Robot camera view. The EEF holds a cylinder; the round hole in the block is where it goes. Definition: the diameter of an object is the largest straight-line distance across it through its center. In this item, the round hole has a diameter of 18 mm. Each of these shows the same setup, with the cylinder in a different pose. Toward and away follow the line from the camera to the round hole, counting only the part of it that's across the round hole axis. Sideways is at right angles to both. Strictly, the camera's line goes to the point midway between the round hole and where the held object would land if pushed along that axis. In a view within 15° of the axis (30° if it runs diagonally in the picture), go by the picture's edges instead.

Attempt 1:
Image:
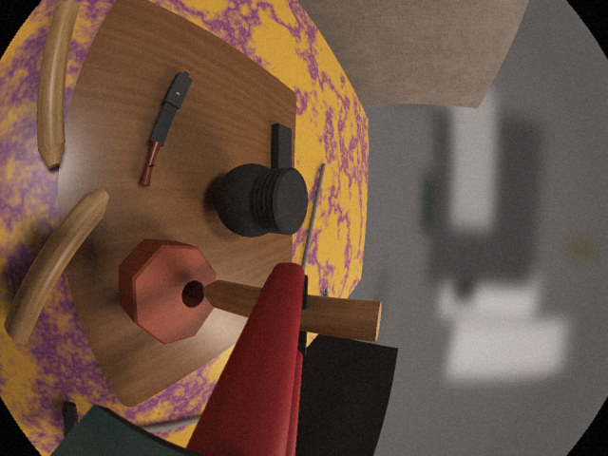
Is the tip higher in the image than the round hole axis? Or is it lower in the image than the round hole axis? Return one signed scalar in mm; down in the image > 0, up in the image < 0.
-6
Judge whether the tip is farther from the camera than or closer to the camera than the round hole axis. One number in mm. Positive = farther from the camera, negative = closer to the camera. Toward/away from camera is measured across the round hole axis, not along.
1
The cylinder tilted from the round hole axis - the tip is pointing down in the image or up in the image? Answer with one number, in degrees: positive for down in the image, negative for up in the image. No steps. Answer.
5.1
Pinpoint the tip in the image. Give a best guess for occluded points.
(207, 290)
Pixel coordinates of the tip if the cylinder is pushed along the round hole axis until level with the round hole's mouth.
(198, 286)

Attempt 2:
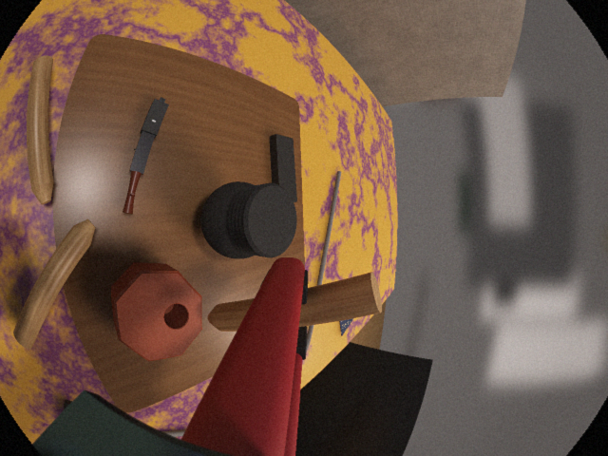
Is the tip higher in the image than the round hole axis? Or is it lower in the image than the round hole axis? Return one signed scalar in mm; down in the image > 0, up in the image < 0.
-15
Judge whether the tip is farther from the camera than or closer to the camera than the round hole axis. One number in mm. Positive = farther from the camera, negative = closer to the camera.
10
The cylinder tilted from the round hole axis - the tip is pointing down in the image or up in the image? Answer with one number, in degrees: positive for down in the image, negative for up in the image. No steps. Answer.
22.2
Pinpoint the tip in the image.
(212, 318)
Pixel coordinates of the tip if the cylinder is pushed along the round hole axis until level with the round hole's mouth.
(198, 308)
